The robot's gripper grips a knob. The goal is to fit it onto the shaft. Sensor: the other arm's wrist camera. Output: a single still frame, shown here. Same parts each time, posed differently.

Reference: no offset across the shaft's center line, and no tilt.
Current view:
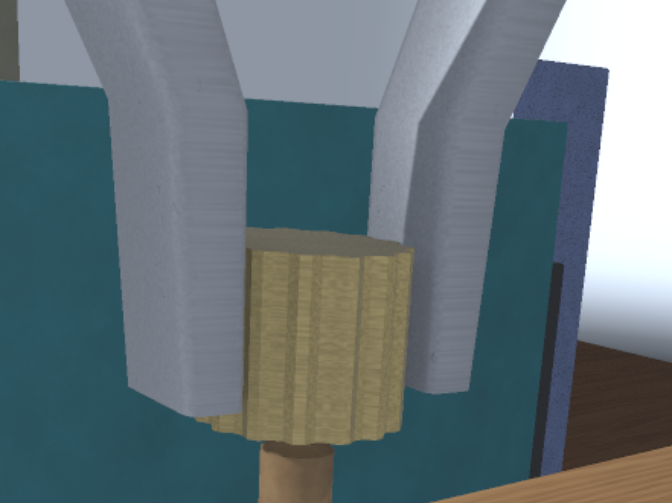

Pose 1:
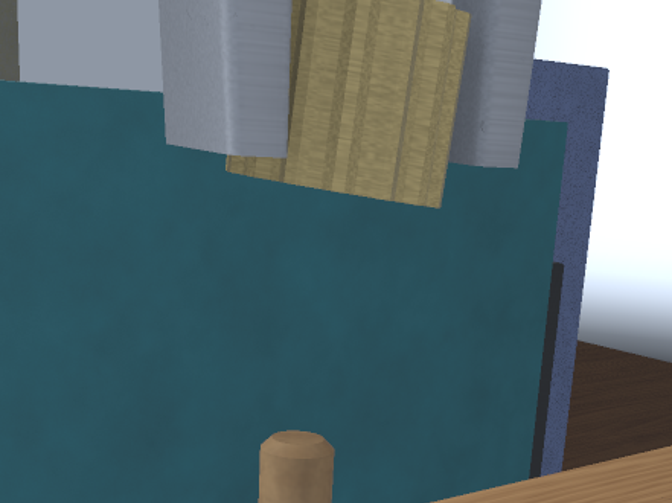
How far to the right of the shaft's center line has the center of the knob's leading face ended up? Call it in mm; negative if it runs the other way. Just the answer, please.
+3
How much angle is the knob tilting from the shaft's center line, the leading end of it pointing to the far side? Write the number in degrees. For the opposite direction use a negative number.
-3.3
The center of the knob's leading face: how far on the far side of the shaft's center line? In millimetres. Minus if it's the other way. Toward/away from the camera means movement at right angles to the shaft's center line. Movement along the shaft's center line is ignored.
+2
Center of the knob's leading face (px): [334, 189]
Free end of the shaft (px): [297, 437]

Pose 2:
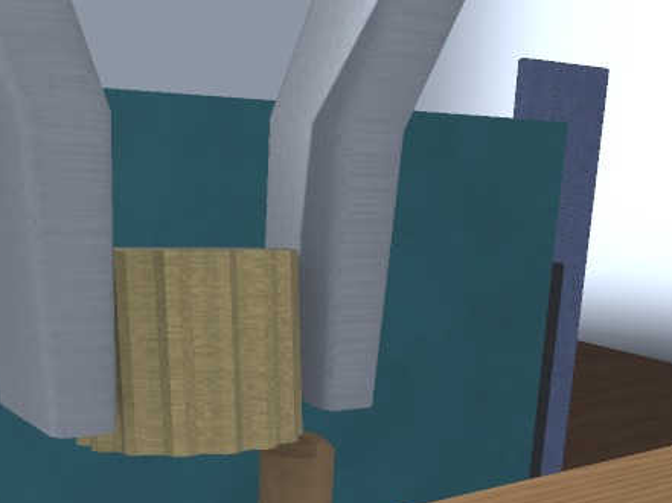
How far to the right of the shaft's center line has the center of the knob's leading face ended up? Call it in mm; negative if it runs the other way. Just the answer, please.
-11
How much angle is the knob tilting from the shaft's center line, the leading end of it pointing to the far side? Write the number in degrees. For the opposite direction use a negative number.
-6.2
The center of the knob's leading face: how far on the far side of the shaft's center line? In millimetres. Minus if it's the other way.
-7
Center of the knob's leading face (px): [191, 437]
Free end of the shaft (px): [297, 437]

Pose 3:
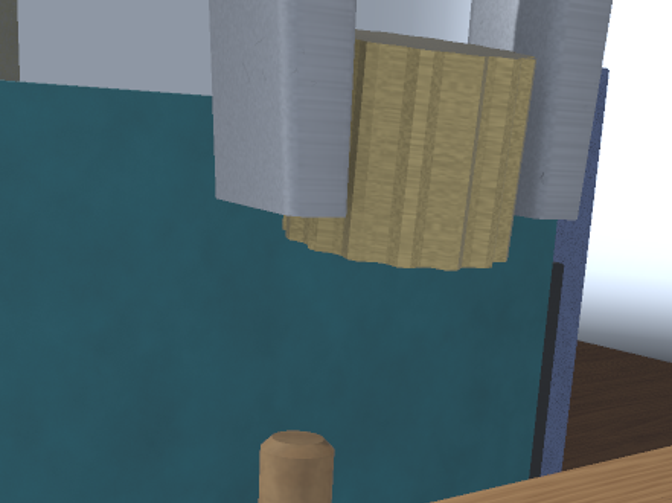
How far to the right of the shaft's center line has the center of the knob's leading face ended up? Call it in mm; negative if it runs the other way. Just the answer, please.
+9
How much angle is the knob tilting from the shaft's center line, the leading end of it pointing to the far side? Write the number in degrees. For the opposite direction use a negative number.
+5.0
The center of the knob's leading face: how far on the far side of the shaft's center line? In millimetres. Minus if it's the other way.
-5
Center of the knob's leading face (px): [395, 242]
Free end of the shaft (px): [297, 437]

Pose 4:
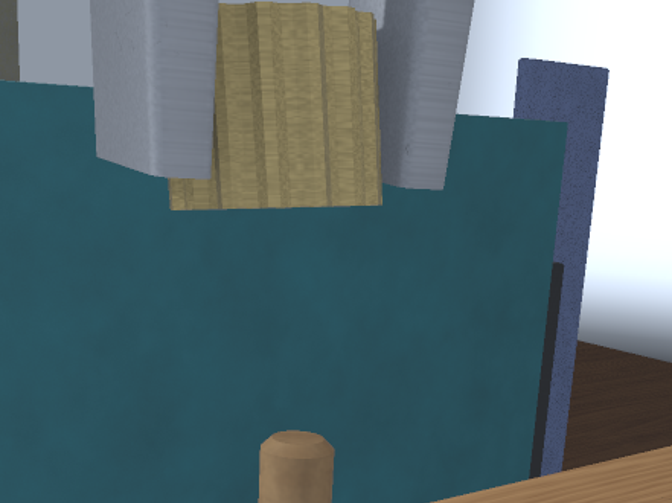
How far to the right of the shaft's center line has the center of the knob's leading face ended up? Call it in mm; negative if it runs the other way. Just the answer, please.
-3
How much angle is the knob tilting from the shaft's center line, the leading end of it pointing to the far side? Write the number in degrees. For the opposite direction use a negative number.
-5.3
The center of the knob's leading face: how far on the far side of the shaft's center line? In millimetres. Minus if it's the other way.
+6
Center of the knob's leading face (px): [277, 207]
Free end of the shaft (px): [297, 437]

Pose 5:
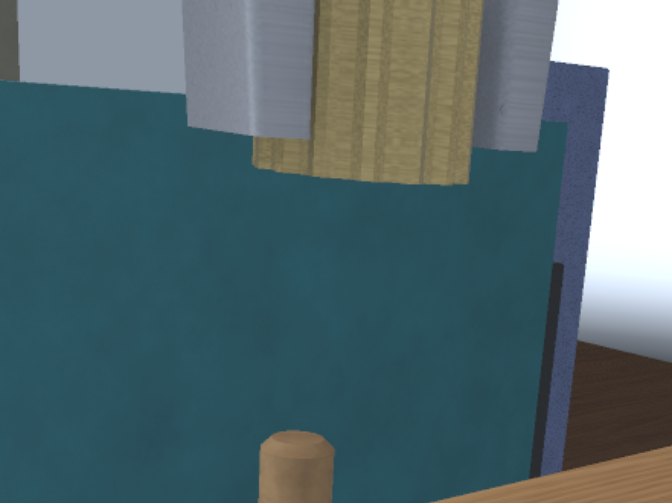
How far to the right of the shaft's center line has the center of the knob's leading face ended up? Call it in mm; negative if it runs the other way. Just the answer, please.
+5
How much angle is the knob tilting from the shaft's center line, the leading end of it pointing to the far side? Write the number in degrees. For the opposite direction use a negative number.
0.0
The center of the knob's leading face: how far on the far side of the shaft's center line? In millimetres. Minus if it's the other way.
+3
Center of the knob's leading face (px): [361, 173]
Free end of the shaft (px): [297, 437]

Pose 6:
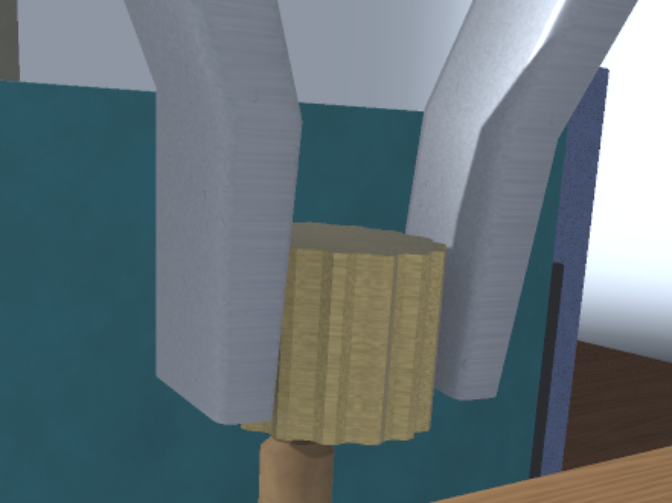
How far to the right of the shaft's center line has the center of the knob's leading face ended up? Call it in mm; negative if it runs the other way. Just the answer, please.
+3
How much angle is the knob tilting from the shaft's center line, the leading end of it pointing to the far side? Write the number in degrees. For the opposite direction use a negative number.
+1.0
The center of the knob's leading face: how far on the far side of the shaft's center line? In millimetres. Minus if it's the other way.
-2
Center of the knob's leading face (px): [326, 414]
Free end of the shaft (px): [297, 437]

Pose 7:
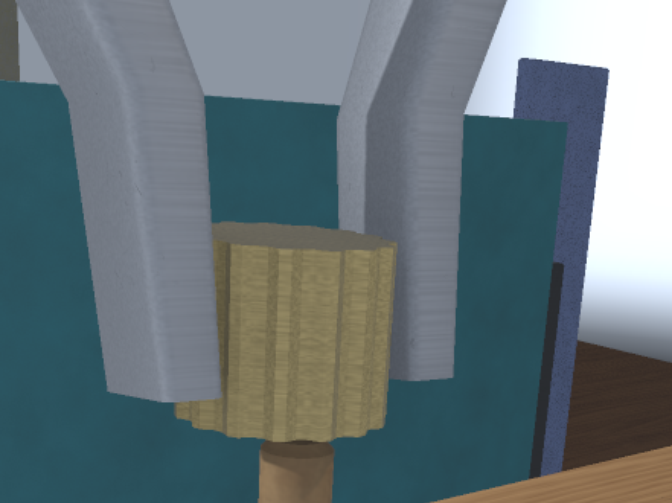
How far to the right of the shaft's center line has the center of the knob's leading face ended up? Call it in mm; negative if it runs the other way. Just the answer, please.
-2
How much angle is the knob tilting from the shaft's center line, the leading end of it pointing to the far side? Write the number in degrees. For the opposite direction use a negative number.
-0.1
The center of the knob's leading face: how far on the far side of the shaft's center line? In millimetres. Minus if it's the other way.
-1
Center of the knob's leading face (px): [280, 413]
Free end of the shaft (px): [297, 437]
